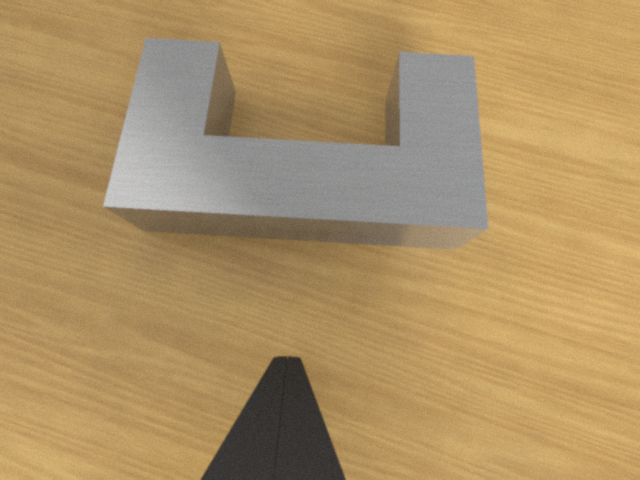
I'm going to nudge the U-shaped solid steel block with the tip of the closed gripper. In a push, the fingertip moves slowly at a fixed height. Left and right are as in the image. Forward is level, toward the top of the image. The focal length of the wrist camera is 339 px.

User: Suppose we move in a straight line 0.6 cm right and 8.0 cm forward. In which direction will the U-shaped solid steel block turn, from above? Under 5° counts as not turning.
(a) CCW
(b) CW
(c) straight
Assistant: c
